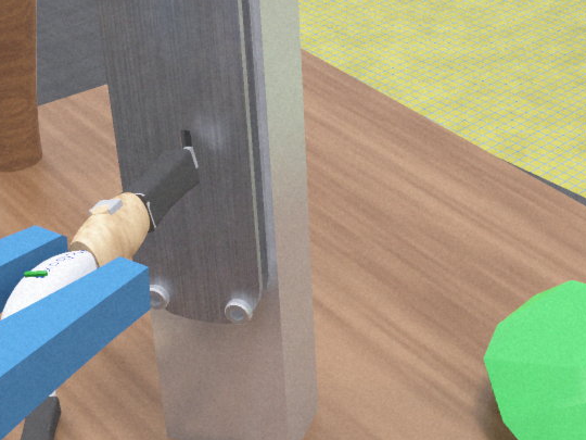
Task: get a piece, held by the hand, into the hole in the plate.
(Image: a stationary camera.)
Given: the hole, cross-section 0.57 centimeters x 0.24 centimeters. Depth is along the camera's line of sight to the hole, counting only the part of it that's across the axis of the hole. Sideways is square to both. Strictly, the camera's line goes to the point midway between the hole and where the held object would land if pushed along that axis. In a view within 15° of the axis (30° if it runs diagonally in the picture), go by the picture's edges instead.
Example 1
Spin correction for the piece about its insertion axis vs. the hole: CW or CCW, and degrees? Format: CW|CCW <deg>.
CW 13.6

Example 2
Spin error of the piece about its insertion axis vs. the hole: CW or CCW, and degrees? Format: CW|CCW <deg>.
CCW 13.6

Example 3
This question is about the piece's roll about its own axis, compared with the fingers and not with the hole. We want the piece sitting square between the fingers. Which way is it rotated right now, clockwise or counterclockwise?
Right now it's rotated counterclockwise, by 13.9°.

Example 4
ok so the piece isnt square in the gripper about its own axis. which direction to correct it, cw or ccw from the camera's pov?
cw

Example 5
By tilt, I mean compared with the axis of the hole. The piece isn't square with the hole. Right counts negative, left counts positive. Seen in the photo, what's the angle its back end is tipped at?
2.5°

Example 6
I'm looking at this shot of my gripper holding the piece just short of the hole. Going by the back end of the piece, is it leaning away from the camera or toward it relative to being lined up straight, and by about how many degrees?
Toward the camera, 3.3°

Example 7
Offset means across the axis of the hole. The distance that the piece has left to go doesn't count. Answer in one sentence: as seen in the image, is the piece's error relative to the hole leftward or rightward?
Its error is rightward.

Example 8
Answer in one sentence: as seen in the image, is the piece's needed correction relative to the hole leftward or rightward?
Its needed correction is leftward.

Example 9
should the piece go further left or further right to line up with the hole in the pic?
further left
